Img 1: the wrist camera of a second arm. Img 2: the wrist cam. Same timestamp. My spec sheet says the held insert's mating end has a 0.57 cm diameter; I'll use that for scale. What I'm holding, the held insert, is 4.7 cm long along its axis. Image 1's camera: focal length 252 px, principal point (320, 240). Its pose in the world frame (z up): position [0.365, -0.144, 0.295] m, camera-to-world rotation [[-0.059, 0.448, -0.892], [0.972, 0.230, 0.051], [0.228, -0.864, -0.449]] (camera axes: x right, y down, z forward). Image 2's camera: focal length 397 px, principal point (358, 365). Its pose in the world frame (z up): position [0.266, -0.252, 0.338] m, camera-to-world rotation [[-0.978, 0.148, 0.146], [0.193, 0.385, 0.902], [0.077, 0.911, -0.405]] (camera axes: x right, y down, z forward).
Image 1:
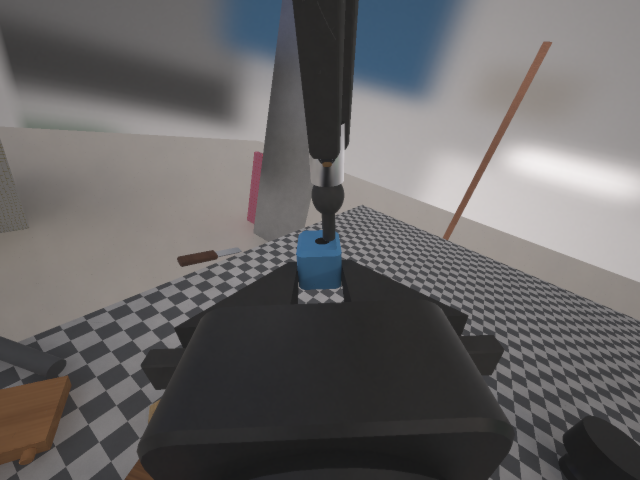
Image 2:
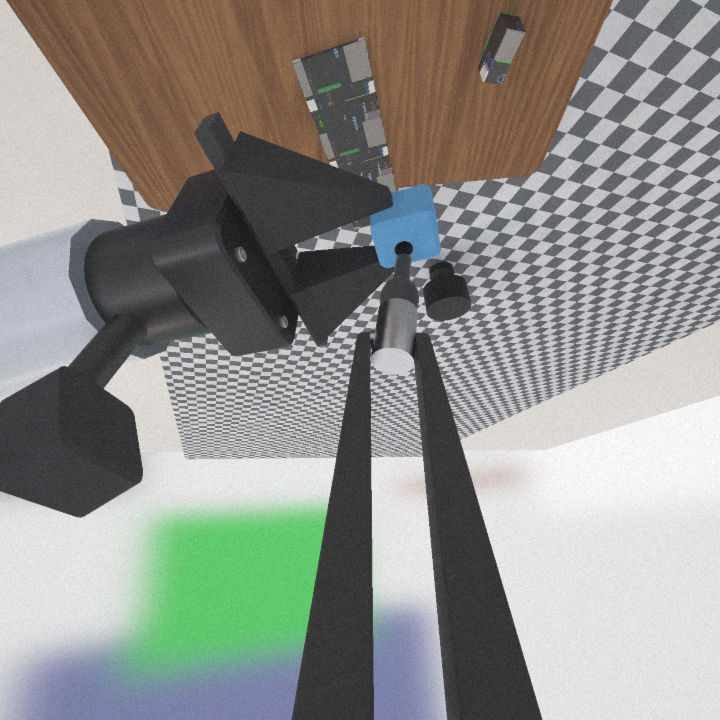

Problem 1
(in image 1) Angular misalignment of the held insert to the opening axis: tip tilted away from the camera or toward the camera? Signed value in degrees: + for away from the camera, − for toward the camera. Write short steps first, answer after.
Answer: If it were straight, the held insert would be seen about 62° from end-on
It's seen about 54° from end-on
Its rear end leans 62 - 54 = 8° toward the camera, so its tip points away from the camera
So: 8
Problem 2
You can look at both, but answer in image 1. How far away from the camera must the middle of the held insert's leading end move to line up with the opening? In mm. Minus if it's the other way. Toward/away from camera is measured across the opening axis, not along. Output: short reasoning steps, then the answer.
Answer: Image 1: tip at (329, 237), opening at (322, 240)
Image 2: tip at (403, 259), opening at (403, 249)
Let g be the gap along the axis, d the offset away from image 1's camera, and s the offset to the right in image 1
s ≈ 3.0 mm
In image 1 it looks 1.3 mm out along the axis: 0.88 g + 0.48 d - 0.01 s = 1.3
In image 2 it looks -0.4 mm across the axis (right is positive): 1.0 d + 0.09 s = -0.4
Solving: g = 1.9 mm, d = -0.7 mm
So: 0.7
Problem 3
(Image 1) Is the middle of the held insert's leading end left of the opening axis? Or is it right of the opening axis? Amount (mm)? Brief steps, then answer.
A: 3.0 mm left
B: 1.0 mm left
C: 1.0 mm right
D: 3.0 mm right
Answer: Tip at (329, 237), opening at (322, 240)
Gap along the axis ≈ 1.8 mm
Pushed straight in, it lands at (329, 241)
Its miss has a component of 6.7 px right
Scale that way ≈ 2.24 px/mm
Offset = 6.7 / 2.24 = 3.0 mm
So: D
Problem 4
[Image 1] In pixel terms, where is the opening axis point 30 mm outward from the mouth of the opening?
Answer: (320, 173)
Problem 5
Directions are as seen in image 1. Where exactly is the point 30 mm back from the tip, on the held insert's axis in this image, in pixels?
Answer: (327, 172)
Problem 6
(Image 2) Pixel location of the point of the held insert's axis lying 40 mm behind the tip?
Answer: (394, 343)
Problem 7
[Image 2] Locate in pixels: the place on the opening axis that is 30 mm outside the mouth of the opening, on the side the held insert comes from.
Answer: (409, 307)
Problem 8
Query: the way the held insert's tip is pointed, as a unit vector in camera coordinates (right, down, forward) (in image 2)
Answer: [0.14, -0.79, 0.59]
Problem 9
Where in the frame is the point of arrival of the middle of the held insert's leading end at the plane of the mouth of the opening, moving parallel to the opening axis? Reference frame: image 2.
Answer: (403, 256)
